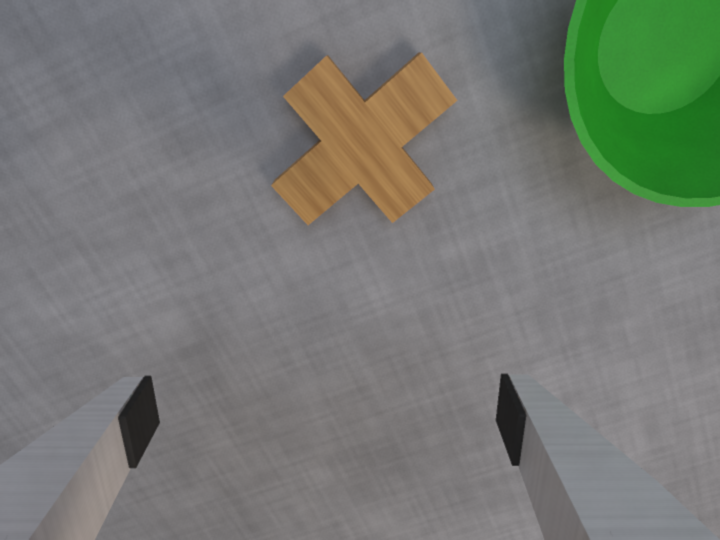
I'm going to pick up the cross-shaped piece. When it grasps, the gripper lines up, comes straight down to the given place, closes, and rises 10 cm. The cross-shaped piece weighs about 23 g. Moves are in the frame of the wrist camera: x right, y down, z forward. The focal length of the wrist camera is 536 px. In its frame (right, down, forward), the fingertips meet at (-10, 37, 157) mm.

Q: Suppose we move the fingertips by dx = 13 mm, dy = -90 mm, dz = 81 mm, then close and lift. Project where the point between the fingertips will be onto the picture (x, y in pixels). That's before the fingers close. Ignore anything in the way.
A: (366, 151)

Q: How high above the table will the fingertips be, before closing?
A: 6 mm

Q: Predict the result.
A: It's held firmly, and lifts cleanly.
